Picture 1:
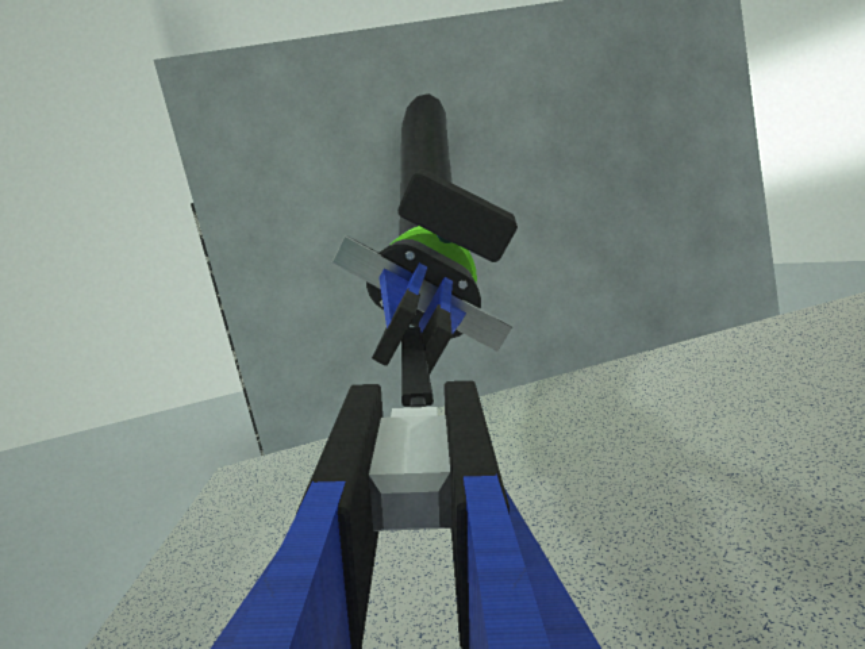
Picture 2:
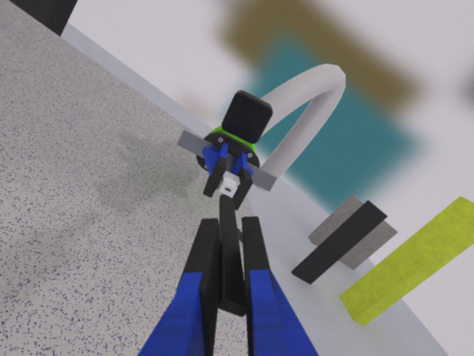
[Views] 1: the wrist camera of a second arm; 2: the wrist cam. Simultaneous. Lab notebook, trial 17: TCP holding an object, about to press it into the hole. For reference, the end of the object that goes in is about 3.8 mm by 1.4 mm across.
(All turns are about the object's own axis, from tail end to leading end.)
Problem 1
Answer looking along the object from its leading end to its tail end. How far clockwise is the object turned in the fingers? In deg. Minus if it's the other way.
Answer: -31
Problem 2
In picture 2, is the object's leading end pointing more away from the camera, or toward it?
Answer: away
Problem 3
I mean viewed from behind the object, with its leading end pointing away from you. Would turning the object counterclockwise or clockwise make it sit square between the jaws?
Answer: counterclockwise
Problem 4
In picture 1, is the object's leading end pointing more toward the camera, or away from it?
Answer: toward
